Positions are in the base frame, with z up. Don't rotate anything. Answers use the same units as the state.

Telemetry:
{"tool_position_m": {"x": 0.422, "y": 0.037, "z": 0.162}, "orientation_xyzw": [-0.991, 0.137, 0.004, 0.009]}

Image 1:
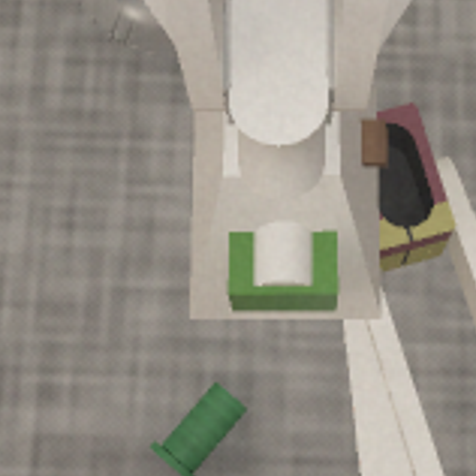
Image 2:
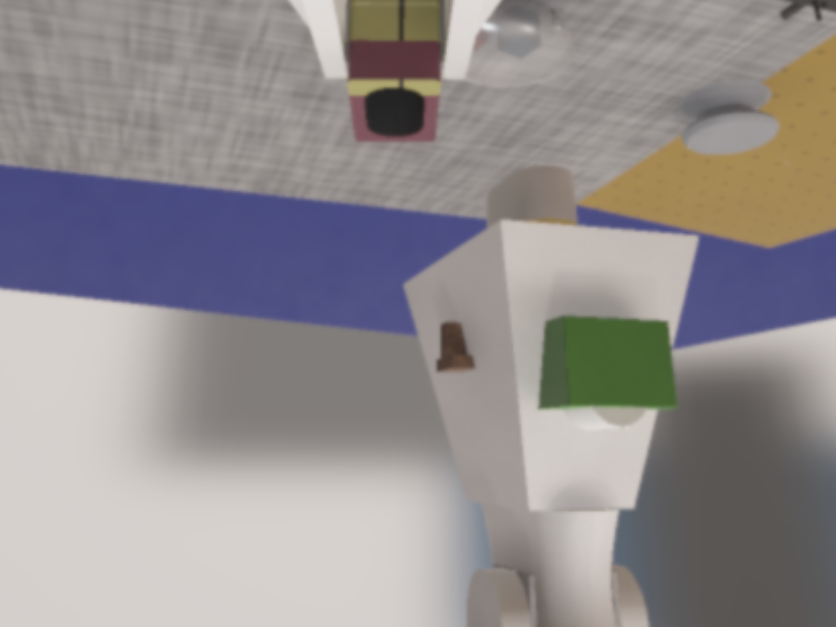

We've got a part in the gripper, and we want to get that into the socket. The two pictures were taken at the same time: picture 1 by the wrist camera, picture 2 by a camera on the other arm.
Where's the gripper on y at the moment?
0.037 m
